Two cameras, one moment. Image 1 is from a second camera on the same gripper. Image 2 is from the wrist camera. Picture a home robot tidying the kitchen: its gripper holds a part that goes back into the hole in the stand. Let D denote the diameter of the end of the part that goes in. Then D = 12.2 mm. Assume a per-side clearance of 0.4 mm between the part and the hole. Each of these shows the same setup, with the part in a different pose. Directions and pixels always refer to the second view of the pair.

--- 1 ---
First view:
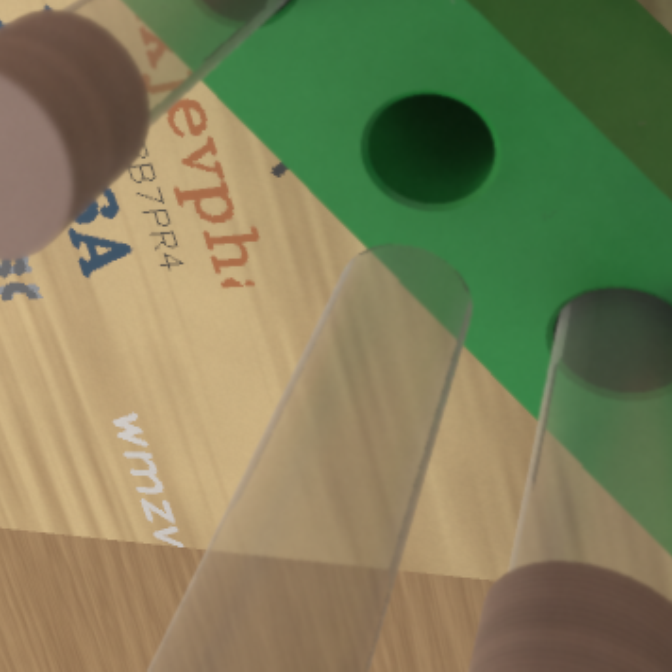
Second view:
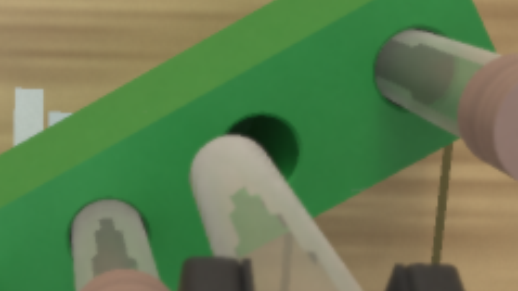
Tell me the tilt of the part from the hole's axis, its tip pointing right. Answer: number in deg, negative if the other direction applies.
+2
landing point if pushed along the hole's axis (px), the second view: [214, 152]

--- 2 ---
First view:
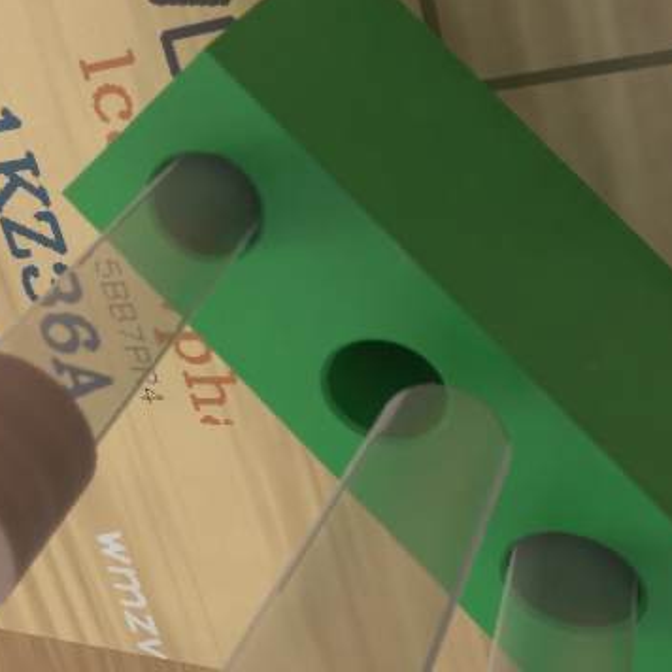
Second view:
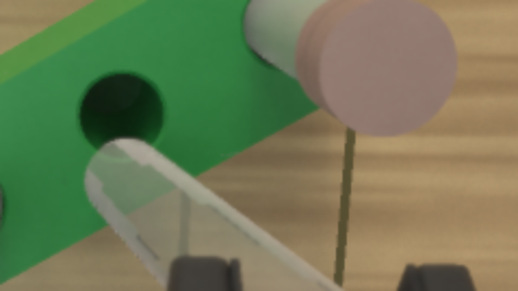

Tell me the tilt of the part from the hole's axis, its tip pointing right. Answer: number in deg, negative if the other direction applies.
-9
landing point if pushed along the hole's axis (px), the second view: [121, 167]

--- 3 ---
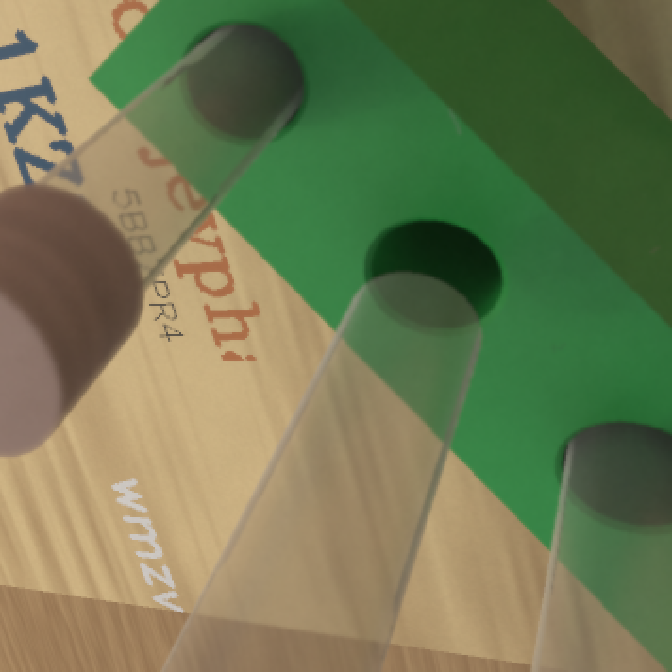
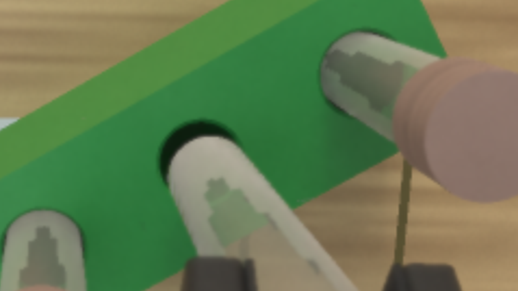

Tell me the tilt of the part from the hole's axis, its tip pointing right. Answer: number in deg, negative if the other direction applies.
0
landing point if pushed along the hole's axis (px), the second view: [200, 163]

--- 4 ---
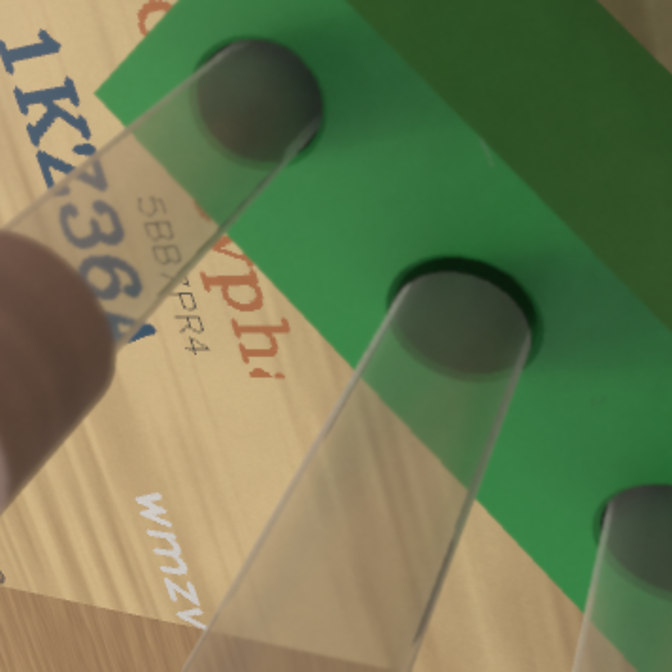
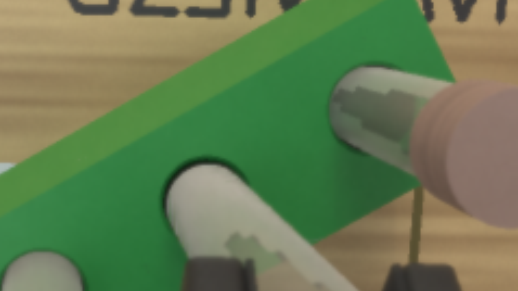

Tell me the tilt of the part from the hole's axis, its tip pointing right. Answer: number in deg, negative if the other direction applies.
0
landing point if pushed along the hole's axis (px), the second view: [205, 203]

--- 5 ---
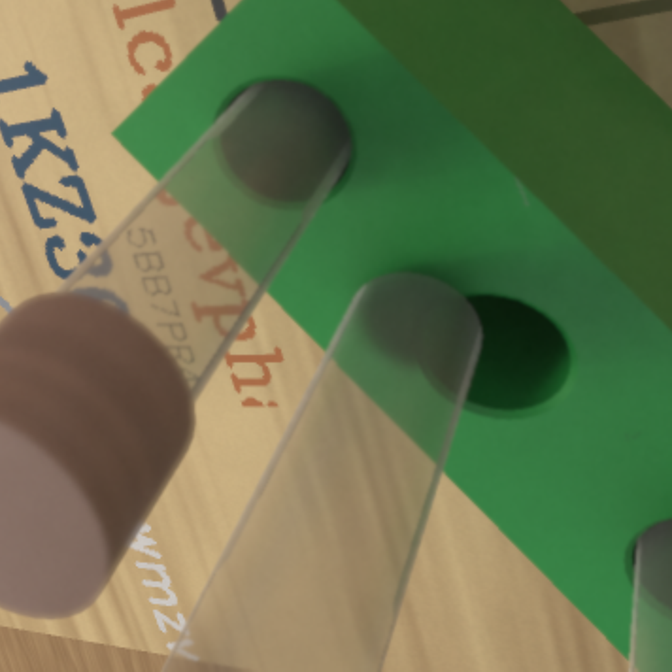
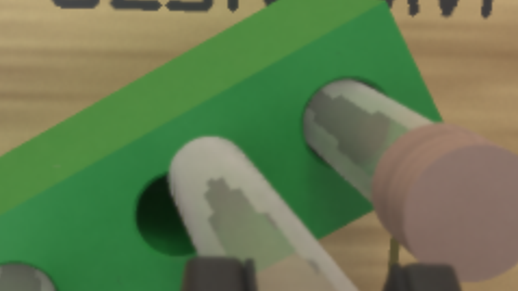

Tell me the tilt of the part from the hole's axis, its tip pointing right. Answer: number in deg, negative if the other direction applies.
0
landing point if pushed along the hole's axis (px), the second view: [208, 175]

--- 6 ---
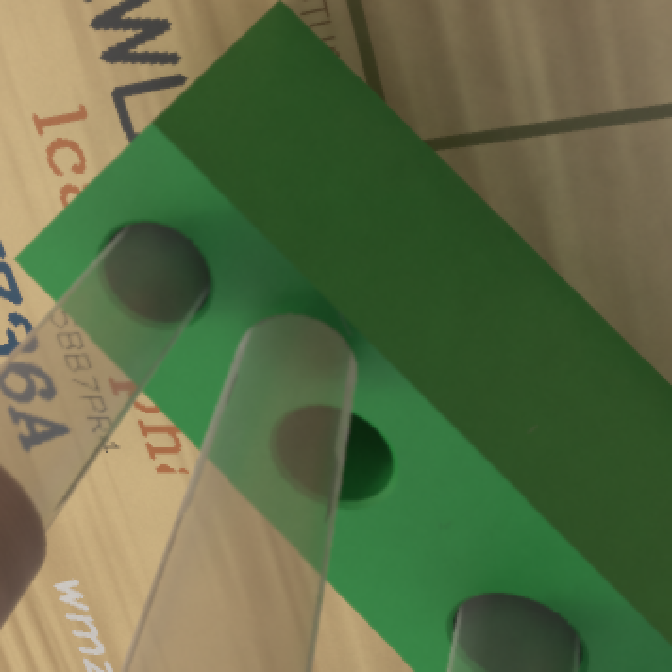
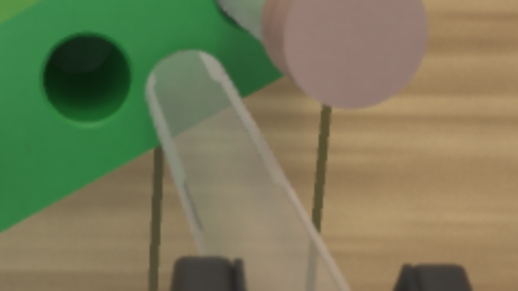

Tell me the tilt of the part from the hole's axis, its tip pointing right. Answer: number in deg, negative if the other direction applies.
-2
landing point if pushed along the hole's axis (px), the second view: [184, 85]
